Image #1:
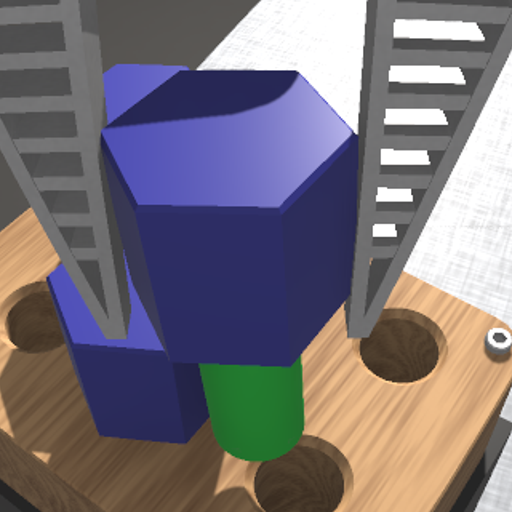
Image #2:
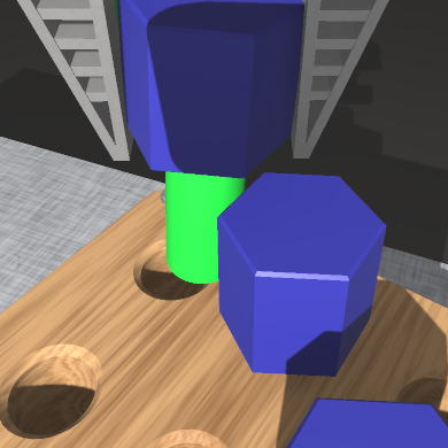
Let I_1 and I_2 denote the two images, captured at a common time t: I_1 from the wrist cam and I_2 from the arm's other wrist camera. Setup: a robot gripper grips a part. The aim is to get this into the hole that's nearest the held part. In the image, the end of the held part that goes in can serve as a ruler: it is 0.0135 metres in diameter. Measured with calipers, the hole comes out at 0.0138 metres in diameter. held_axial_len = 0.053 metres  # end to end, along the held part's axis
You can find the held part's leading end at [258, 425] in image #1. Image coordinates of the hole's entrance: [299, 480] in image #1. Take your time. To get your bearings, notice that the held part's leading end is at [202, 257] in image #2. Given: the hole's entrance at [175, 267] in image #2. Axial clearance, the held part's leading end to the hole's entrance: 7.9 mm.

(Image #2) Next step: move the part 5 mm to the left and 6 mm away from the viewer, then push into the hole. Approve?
Not yet. Tilt the part's tail end 3 deg to the left, pivoting on its tip. Then make that move, and guide it straight in.
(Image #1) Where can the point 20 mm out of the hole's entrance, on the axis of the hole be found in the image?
[303, 411]
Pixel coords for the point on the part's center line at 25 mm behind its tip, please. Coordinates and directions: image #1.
[244, 315]
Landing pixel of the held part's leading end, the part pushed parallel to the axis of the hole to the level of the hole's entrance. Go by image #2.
[204, 286]
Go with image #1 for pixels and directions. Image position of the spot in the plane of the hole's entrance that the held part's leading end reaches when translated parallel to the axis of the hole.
[259, 451]
